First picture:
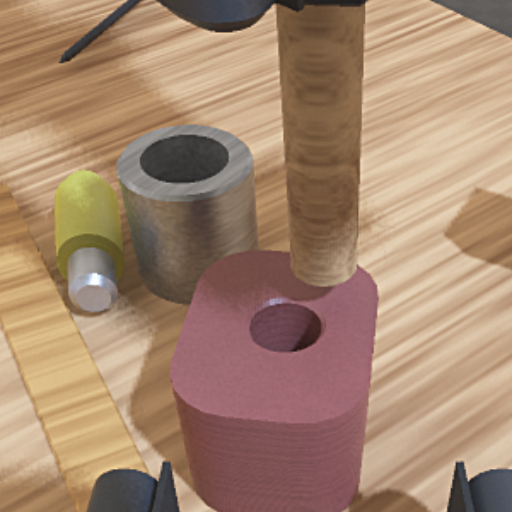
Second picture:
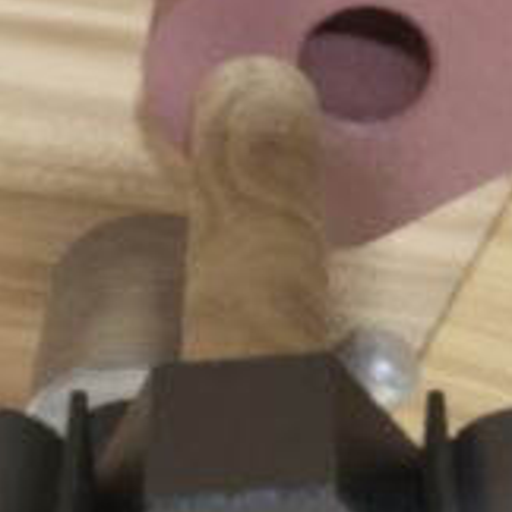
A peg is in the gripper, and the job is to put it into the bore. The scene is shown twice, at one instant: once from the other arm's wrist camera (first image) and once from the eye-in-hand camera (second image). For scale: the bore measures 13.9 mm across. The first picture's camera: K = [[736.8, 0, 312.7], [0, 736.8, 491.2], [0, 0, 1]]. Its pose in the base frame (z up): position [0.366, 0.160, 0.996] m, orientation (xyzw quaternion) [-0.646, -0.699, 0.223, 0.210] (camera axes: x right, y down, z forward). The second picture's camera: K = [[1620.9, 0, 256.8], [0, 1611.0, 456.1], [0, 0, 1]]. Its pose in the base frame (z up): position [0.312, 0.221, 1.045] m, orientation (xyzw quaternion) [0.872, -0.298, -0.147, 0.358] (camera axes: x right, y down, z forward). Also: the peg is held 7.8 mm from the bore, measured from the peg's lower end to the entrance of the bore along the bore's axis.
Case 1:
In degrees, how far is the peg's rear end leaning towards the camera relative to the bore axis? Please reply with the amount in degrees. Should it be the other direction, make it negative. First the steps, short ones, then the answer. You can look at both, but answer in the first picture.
If it were straight, the peg would be seen about 53° from end-on
It's seen about 51° from end-on
Its rear end leans 53 - 51 = 2° nearer to the camera, so its tip points further from the camera
Final answer: +2
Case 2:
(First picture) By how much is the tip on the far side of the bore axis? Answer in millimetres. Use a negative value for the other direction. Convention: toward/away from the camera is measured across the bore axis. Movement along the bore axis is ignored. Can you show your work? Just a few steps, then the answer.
The first picture: tip at [324, 264], bore at [285, 324]
The second picture: tip at [257, 111], bore at [364, 71]
Let g be the gap along the axis, d the offset away from the first picture's camera, and s the offset to the right in the first picture
s ≈ 7.3 mm
In the first picture it looks 10.8 mm out along the axis: 0.75 g + 0.66 d - 0.02 s = 10.8
In the second picture it looks -10.7 mm across the axis (right is positive): -0.76 d - 0.65 s = -10.7
Solving: g = 7.7 mm, d = 7.8 mm
Final answer: +7.8
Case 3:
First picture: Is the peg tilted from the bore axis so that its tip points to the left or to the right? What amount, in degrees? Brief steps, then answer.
Tip at [324, 264]
30 mm back along its center line: [321, 105]
If it were straight, that would be at [327, 102]
The difference has a component of 5.7 px to the left
At about 6.47 px/mm, that's 5.7 / 6.47 = 0.9 mm
Its rear end leans asin(0.9 / 30) = 2° that way, so its tip points to the right
Final answer: Right, 2 degrees
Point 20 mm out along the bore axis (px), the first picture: [282, 232]
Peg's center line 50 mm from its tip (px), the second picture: [257, 473]
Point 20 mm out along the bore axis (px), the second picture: [365, 187]
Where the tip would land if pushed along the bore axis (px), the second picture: [260, 69]
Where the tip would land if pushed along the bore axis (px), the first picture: [323, 297]
